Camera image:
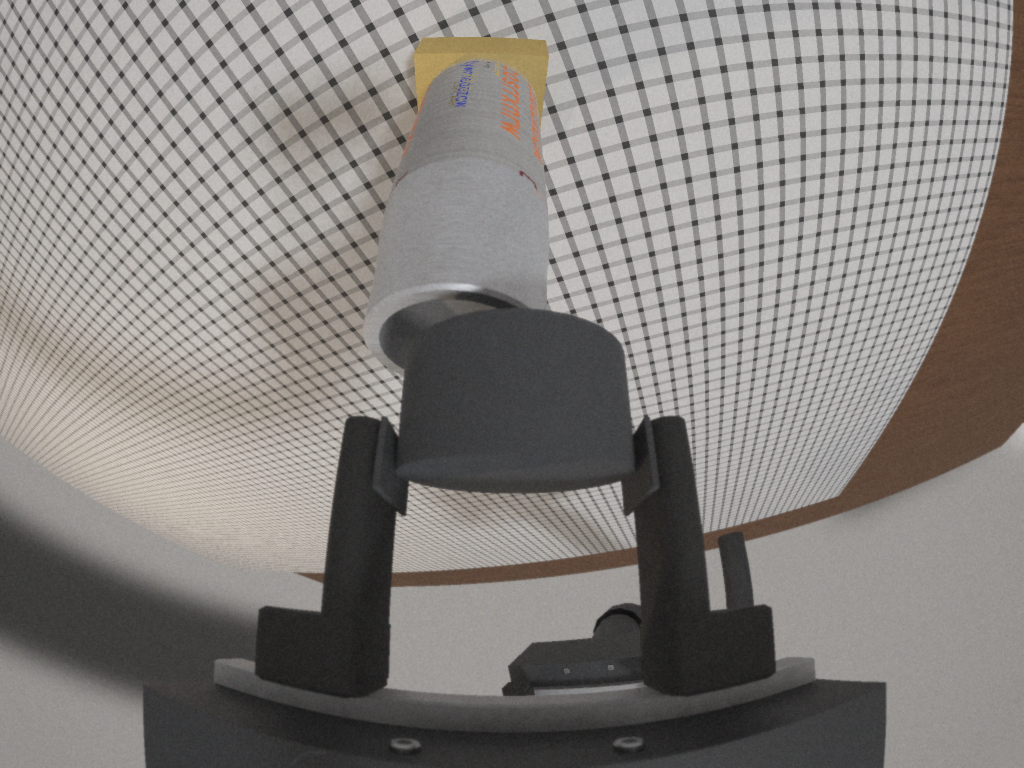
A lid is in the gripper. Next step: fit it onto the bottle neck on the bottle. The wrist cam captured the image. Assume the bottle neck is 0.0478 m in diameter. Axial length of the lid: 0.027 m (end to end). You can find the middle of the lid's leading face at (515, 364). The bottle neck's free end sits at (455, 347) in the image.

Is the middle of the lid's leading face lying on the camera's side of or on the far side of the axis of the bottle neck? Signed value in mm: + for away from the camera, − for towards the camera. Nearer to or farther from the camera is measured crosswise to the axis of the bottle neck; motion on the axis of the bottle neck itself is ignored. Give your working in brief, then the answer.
Leading end at (515, 364), bottle neck at (455, 347)
Gap along the axis ≈ 7.2 mm
Pushed straight on, it lands at (515, 339)
Its miss has a component of 10.3 px towards the camera
Scale that way ≈ 2.16 px/mm
Offset = 10.3 / 2.16 = 4.8 mm
Answer: -4.8
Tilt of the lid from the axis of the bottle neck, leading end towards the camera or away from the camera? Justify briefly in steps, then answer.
Leading end at (515, 364)
20 mm back along its center line: (515, 447)
If it were straight, that would be at (515, 444)
The difference has a component of 3.0 px away from the camera
At about 1.54 px/mm, that's 3.0 / 1.54 = 1.9 mm
Its back end leans asin(1.9 / 20) = 5° that way, so its leading end points towards the camera
Answer: Towards
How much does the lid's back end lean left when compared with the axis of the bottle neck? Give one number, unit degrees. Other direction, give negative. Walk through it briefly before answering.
Leading end at (515, 364)
20 mm back along its center line: (515, 447)
If it were straight, that would be at (515, 444)
The difference has a component of 0.7 px right
At about 4.55 px/mm, that's 0.7 / 4.55 = 0.2 mm
Its back end leans asin(0.2 / 20) = 1° that way, so its leading end points left
Answer: -1
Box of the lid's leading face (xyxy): [406, 307, 623, 400]
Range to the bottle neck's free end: 11.1 cm
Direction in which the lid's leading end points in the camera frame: [0.00, -0.93, 0.37]
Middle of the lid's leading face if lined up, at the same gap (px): (453, 372)
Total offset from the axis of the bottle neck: 15.7 mm
